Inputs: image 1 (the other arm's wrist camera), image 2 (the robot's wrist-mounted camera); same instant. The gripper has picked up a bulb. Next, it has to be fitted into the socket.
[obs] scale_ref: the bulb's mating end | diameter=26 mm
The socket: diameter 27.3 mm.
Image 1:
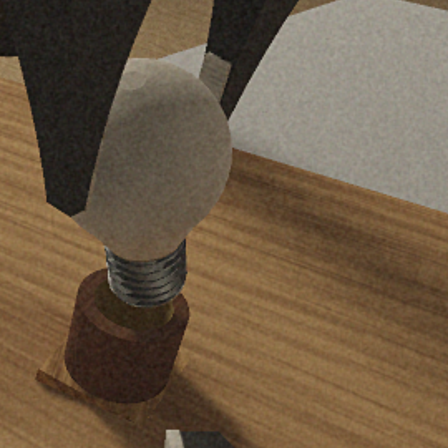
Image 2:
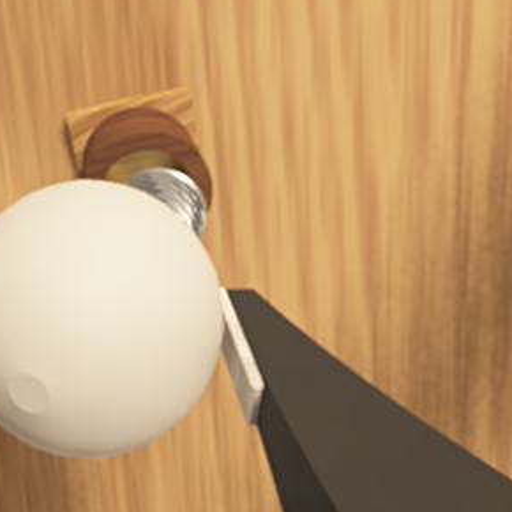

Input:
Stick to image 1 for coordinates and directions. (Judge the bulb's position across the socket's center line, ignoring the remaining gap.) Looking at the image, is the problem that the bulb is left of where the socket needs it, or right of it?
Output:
It's right of it.

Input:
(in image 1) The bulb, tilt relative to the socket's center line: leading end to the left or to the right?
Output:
Right

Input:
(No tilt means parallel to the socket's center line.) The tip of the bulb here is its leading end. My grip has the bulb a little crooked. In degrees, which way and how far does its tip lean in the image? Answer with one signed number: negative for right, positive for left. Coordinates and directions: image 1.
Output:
-12°

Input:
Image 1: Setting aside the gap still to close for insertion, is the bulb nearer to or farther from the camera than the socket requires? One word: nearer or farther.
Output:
farther

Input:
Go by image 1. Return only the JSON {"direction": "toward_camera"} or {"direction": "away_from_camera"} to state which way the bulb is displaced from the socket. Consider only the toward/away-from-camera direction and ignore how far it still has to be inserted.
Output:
{"direction": "away_from_camera"}

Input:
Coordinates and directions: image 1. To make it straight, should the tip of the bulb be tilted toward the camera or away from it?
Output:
The tip should be tilted 18° toward the camera.

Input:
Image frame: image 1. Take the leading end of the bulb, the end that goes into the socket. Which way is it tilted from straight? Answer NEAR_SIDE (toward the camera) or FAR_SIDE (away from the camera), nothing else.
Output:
FAR_SIDE
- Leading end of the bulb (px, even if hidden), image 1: (147, 278)
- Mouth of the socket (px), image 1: (133, 302)
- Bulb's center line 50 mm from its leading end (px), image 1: (138, 171)
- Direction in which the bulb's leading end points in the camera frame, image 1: [0.14, 0.60, 0.79]
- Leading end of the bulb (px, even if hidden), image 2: (162, 210)
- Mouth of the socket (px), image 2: (147, 195)
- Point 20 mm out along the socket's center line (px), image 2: (154, 224)
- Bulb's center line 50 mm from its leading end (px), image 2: (100, 295)
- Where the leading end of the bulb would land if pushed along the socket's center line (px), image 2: (158, 197)
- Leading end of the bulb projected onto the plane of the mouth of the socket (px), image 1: (141, 299)
